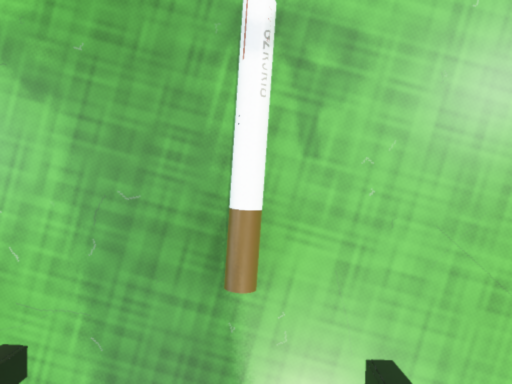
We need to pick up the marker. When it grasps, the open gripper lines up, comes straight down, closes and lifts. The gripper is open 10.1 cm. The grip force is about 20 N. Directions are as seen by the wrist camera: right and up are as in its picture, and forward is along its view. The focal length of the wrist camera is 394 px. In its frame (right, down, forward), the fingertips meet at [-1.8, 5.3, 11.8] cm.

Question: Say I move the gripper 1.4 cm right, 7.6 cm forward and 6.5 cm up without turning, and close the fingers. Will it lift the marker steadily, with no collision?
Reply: Yes
